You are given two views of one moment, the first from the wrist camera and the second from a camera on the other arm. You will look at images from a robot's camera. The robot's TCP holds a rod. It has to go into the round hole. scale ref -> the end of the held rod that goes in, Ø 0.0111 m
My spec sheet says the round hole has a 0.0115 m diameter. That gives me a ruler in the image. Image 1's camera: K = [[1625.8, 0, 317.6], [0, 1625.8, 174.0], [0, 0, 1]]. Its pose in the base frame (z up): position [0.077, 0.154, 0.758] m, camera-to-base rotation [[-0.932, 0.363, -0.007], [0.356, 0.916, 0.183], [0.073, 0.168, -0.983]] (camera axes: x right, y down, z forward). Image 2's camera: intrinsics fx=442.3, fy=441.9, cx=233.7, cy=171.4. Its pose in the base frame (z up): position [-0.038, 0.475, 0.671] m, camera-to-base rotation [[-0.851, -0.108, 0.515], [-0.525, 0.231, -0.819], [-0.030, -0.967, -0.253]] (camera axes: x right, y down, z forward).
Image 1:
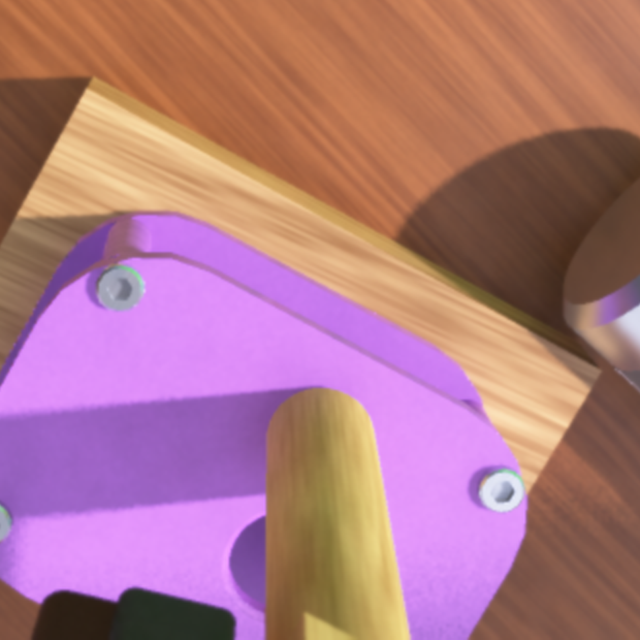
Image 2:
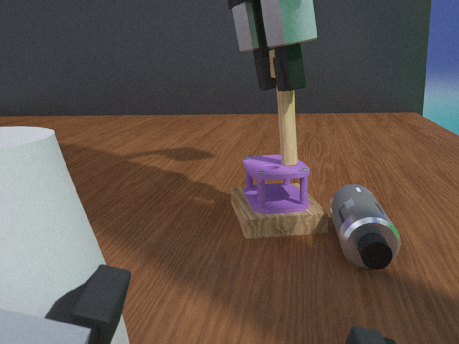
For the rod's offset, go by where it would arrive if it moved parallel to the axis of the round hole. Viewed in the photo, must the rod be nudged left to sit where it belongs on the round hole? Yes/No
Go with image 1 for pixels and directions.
Yes
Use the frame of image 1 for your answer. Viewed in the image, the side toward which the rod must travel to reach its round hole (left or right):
Left
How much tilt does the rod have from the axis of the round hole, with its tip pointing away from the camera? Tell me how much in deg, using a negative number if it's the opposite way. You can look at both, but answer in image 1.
-1.6
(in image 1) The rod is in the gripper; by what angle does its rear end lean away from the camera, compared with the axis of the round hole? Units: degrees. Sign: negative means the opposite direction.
1.6
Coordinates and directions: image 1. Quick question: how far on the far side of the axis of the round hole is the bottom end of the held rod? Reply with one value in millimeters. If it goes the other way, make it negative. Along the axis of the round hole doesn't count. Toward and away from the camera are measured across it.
-13
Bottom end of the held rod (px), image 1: (320, 439)
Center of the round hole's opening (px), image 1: (284, 567)
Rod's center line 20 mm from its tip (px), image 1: (327, 519)
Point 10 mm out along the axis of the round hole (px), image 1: (289, 608)
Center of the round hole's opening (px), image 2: (270, 166)
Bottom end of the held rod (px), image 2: (289, 163)
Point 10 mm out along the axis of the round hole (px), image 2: (270, 152)
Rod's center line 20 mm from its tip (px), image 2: (287, 134)
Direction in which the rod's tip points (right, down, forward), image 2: [0.09, 0.97, 0.24]
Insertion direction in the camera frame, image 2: [0.03, 0.97, 0.25]
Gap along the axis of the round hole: 0 mm
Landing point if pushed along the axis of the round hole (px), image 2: (289, 164)
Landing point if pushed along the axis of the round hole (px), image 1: (320, 437)
